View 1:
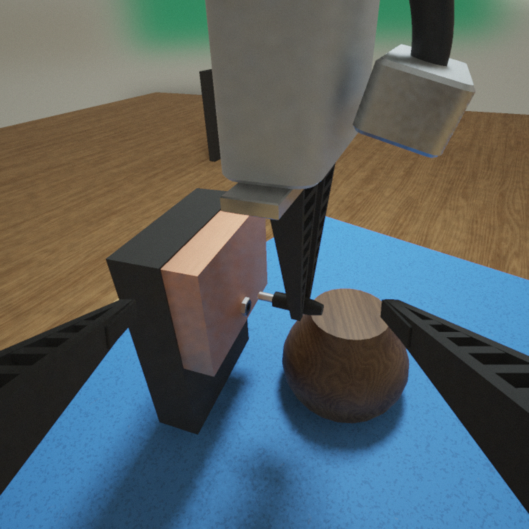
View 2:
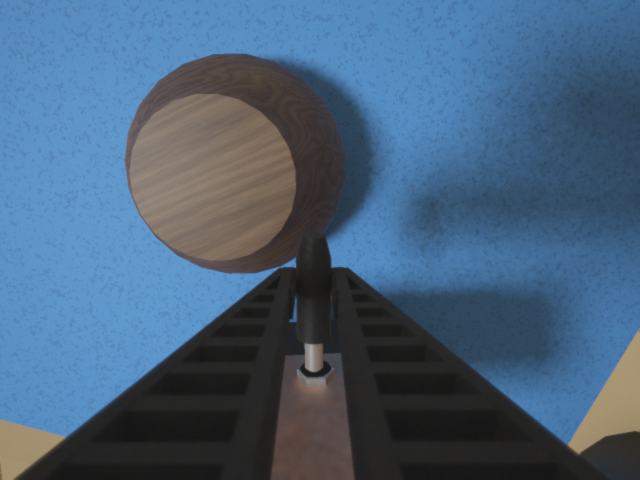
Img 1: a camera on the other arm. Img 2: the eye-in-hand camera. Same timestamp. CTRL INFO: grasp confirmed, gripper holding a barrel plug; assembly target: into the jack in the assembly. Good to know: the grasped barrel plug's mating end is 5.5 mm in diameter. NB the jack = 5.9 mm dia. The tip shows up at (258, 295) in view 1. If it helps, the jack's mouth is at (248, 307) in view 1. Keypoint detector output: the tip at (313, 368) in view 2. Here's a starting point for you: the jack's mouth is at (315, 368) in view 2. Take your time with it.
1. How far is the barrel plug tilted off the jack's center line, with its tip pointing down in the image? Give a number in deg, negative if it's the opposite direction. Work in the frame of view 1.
-2
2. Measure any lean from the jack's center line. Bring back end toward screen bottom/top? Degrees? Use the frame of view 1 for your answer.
Toward screen top, 2°
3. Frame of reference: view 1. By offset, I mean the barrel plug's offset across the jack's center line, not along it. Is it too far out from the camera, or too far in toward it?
Too far in toward the camera, 7.6 mm.
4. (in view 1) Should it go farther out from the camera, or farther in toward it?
Farther out from the camera, 7.6 mm.
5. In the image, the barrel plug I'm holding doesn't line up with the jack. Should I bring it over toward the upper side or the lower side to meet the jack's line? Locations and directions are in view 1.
lower
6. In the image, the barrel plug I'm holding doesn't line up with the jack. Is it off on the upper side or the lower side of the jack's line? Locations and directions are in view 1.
upper
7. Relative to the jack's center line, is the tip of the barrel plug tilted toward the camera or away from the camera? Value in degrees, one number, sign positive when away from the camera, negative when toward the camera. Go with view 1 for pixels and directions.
2
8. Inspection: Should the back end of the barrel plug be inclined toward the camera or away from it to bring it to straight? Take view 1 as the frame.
The back end should be inclined 2° away from the camera.
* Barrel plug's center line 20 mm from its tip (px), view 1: (288, 302)
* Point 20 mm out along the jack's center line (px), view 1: (276, 313)
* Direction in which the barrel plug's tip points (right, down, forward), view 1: [-0.92, -0.19, 0.34]
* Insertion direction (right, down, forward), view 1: [-0.94, -0.16, 0.30]
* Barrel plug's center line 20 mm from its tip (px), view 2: (313, 308)
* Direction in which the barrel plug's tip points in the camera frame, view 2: [0.00, 0.97, 0.26]
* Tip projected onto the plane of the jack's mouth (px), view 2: (315, 390)
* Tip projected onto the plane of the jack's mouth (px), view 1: (247, 293)
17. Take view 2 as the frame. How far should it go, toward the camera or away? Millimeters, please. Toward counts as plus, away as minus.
-11.8 mm
